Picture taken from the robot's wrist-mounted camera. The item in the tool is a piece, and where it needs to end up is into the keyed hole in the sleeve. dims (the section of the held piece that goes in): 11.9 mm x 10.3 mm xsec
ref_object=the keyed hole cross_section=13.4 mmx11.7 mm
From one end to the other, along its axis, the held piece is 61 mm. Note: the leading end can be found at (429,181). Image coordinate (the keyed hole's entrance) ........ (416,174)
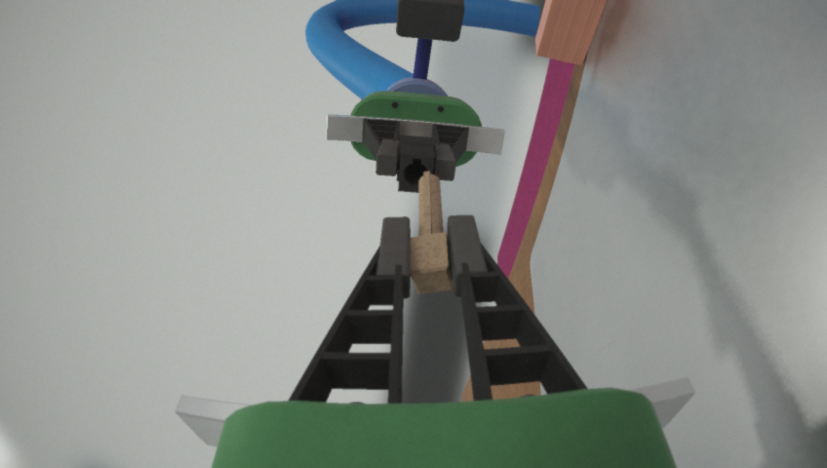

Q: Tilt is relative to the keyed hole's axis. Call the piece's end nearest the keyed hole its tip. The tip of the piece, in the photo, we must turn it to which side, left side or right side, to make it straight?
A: left
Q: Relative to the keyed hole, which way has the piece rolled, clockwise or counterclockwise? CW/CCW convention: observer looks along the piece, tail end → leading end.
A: Counterclockwise
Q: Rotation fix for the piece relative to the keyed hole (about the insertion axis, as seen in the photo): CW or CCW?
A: CW
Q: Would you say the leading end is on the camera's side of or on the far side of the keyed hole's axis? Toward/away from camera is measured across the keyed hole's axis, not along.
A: Far side
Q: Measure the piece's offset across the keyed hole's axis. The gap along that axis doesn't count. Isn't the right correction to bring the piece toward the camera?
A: Yes
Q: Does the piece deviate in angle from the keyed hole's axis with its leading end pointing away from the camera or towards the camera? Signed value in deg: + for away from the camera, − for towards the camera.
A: -18
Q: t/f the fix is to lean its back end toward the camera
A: true
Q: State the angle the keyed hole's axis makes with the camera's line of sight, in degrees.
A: 18
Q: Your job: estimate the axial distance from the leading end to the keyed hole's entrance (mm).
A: 3.1
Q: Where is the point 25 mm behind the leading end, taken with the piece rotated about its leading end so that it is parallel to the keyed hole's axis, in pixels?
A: (431,201)
